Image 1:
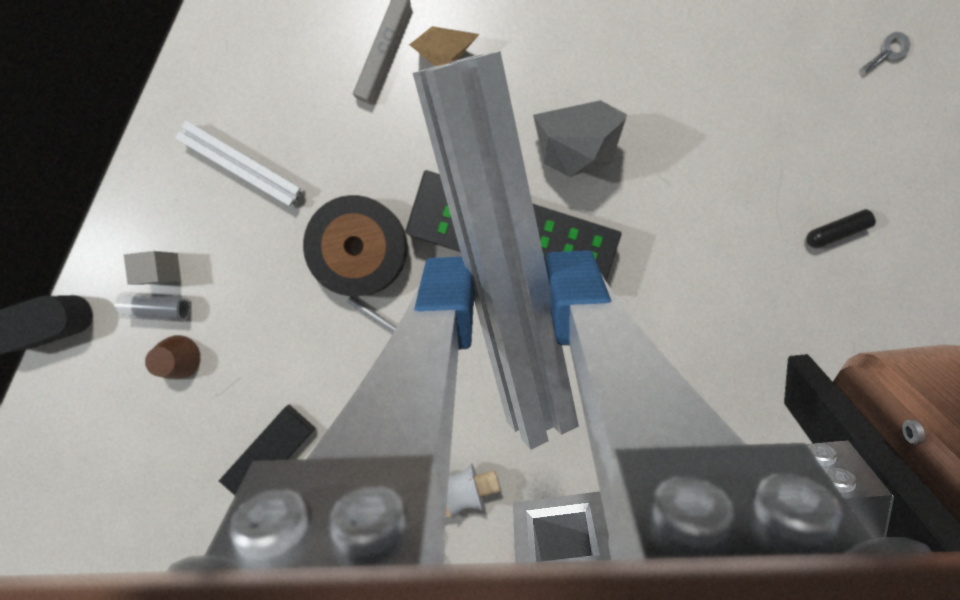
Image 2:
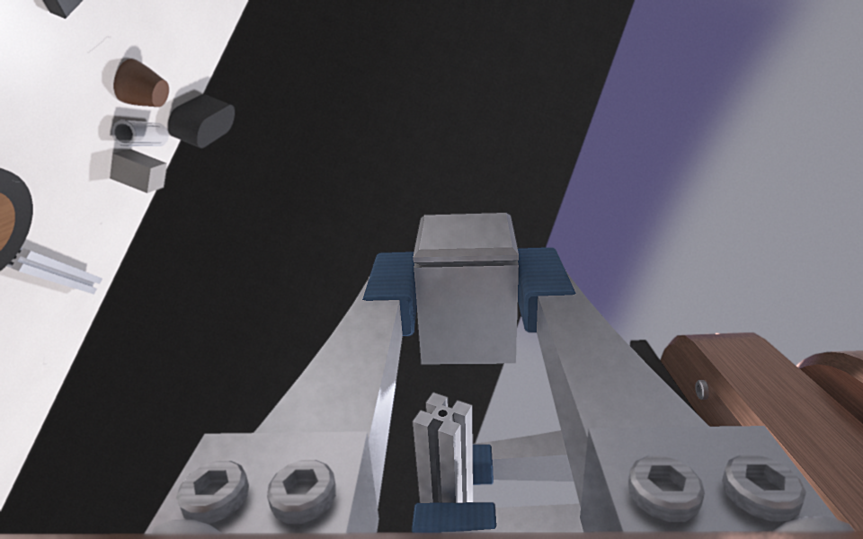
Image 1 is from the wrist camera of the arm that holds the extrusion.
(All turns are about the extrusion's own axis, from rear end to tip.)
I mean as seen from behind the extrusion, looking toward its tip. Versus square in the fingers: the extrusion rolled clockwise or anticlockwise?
Anticlockwise

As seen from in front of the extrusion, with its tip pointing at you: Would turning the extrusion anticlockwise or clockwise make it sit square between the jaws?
Anticlockwise

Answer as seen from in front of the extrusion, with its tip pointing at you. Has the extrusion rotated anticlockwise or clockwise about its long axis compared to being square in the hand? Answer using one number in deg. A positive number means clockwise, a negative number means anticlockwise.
+23.9

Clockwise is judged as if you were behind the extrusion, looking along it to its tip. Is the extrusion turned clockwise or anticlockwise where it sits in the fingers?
Anticlockwise
